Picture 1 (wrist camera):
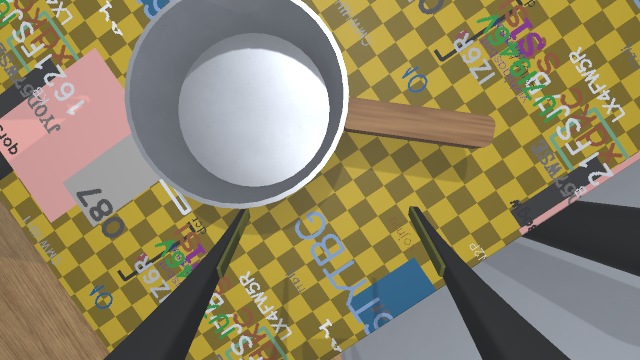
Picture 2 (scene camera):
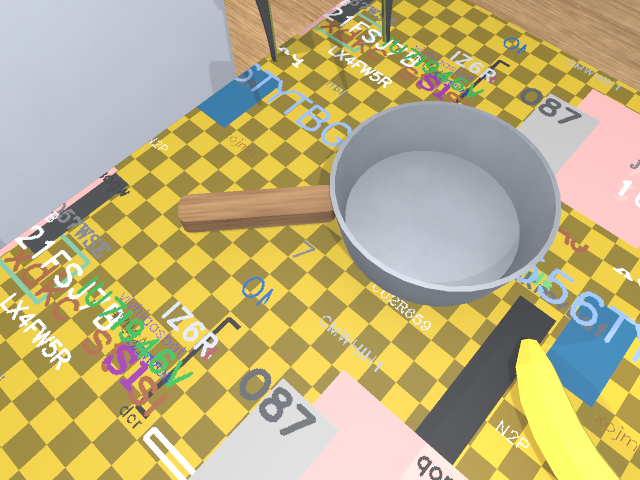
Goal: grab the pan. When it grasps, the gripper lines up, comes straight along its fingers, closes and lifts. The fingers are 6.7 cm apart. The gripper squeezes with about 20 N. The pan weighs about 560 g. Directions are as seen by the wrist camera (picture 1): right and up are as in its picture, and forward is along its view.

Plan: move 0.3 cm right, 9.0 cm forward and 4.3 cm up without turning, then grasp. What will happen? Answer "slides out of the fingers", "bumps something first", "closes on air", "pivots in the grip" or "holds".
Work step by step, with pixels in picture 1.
Open fingertips: (284, 142) and (371, 140)
Their height above the table: 2.4 cm
Way in: clear.
The fingers overlap it by 2.6 cm from their tips.
Width at the pads: 0.7 cm
Once gripped, the pads press on it about 35° from head-on.
Weight: about 560 g
Center of mass: (256, 108)
That's more twist than the pads can resist.
Answer: pivots in the grip

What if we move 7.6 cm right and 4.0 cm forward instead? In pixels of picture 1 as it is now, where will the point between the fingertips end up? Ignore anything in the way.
(458, 202)

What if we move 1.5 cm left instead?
(293, 211)

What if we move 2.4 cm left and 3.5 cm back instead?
(248, 226)
